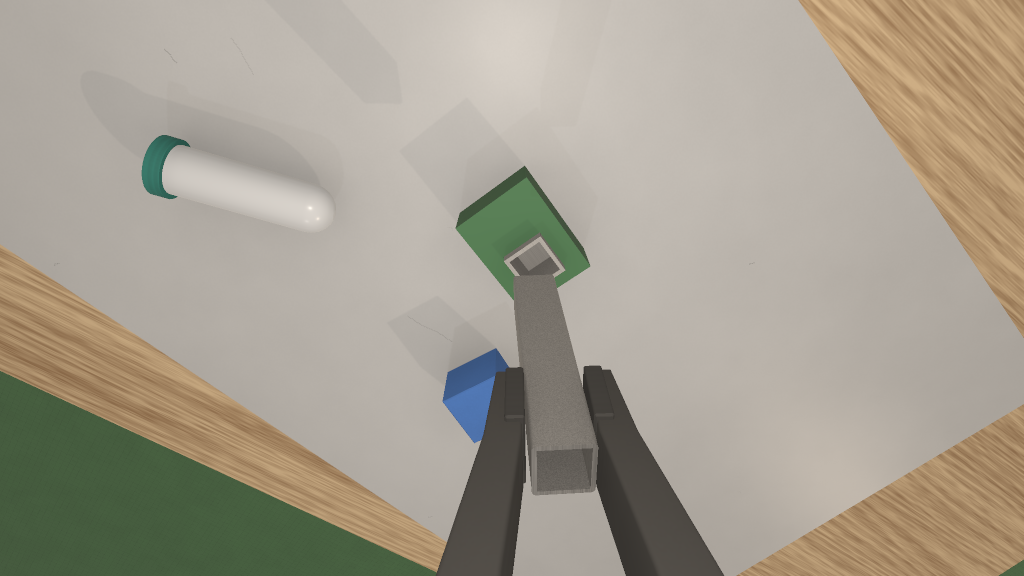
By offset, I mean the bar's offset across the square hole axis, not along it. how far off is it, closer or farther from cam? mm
closer, 0.8 mm

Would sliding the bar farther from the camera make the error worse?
No

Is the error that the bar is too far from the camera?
No

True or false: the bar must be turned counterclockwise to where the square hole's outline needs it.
True

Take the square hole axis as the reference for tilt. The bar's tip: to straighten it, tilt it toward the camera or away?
Away, by 3°.

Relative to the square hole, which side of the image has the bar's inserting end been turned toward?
Left

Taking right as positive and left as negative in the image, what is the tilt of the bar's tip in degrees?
-2°

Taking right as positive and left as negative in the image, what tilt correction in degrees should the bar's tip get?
2°

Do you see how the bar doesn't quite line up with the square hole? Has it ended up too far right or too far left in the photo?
It's ended up too far left.
